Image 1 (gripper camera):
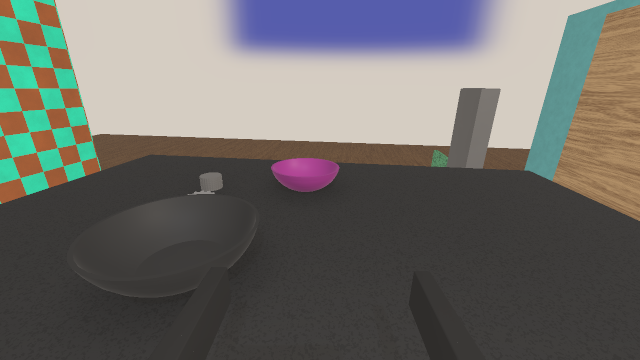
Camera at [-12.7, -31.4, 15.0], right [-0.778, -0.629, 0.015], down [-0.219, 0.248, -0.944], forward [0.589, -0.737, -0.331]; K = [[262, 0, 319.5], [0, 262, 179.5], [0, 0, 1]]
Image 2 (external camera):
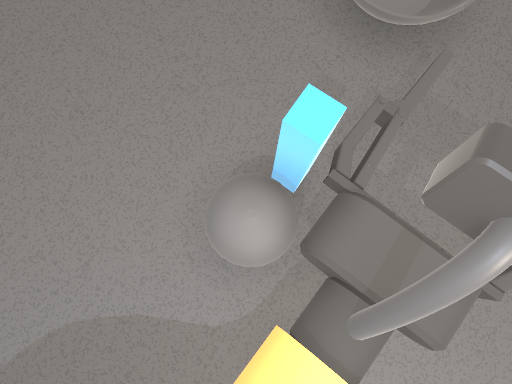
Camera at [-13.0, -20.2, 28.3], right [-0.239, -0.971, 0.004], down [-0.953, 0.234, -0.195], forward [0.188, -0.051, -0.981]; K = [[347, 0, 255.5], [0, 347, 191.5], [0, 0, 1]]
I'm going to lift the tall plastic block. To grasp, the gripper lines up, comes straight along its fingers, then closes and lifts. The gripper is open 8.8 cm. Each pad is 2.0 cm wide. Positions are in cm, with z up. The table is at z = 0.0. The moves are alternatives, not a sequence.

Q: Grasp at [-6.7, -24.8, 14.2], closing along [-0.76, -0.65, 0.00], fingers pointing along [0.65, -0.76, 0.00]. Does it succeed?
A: No

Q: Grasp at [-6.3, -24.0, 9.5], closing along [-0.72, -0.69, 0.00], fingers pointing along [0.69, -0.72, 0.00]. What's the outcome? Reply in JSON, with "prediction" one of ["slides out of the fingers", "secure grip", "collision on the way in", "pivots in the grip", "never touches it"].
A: {"prediction": "secure grip"}

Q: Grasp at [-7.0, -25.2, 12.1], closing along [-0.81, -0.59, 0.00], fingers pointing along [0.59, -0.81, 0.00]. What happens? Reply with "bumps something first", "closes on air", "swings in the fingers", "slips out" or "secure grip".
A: secure grip

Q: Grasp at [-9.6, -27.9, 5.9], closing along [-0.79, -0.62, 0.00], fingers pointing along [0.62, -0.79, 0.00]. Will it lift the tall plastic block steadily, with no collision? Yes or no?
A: No

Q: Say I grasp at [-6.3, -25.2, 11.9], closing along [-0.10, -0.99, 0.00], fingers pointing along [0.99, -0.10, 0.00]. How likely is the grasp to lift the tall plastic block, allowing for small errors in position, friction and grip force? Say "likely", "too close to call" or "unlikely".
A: likely
